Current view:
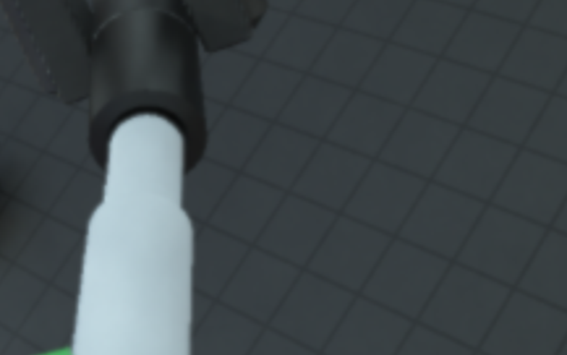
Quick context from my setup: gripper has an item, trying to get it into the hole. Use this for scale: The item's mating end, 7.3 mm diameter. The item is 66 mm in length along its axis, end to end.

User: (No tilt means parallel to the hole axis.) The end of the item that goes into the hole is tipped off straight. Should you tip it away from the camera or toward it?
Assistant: toward

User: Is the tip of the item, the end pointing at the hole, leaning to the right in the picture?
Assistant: Yes

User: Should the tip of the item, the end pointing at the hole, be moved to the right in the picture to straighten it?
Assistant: No

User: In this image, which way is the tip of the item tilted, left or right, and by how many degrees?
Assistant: Right, 3 degrees
